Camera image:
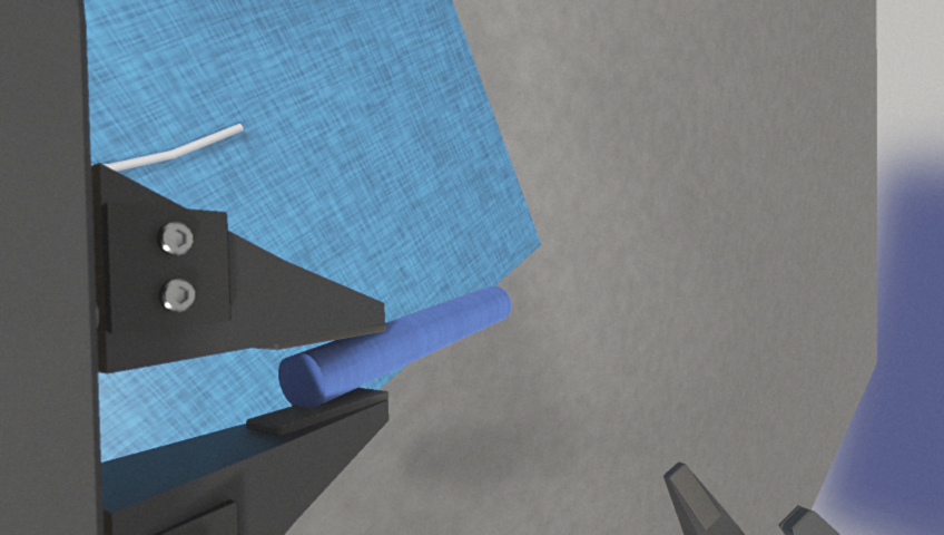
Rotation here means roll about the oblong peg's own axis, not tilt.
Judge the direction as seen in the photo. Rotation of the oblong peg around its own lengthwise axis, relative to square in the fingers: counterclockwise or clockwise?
counterclockwise
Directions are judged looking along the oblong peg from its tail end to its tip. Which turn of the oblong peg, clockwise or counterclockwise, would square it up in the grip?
clockwise
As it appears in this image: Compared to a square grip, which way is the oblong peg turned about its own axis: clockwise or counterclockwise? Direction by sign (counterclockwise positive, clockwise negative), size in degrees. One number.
13
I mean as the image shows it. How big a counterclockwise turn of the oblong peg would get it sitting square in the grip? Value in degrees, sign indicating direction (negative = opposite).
-13
